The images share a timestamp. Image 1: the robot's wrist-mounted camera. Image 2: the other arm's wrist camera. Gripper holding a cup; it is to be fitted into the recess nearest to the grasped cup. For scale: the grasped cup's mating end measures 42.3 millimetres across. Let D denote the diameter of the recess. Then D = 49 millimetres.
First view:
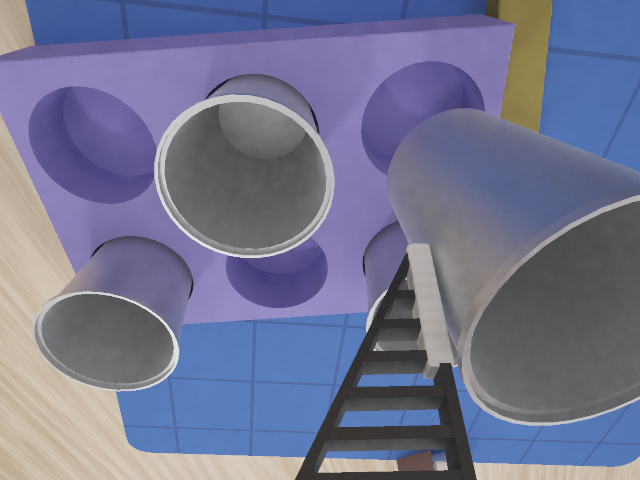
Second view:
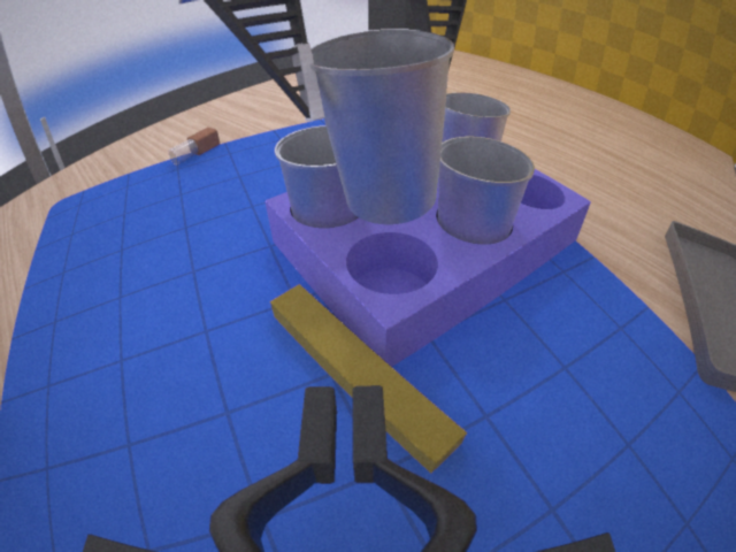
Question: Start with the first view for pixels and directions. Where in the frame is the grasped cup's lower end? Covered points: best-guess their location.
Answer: [450, 174]

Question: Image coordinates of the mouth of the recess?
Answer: [422, 126]

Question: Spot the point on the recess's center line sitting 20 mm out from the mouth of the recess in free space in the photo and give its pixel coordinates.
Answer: [435, 144]

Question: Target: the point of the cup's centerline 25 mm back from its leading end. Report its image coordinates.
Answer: [487, 210]

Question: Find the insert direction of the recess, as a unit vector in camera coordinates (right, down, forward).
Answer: [-0.03, -0.54, 0.84]

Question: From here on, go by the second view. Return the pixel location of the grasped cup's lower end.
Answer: [391, 195]

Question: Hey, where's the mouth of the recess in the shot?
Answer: [392, 260]

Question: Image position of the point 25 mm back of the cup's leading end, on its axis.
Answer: [387, 149]

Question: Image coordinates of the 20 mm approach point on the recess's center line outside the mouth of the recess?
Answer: [393, 230]

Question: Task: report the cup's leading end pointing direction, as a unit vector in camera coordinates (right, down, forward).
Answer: [0.11, 0.65, 0.75]

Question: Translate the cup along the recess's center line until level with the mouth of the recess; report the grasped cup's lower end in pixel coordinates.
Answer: [389, 257]

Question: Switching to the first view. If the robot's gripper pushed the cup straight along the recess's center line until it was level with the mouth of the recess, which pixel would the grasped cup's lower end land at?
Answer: [422, 133]

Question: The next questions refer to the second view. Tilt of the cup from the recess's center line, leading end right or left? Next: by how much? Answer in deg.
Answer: Right, 5°

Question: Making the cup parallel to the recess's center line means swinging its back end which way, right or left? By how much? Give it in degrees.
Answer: Right, 5°

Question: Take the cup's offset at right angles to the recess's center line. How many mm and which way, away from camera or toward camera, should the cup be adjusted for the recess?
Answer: 2.1 mm toward the camera.

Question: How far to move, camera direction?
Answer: 2.1 mm toward the camera.

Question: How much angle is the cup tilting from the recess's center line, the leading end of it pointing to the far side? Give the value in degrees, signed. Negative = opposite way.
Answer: 5

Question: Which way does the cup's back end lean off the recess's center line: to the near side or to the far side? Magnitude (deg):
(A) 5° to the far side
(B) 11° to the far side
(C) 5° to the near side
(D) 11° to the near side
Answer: C

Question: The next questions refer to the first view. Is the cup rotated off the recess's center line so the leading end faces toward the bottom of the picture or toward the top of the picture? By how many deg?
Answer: Down, 1°
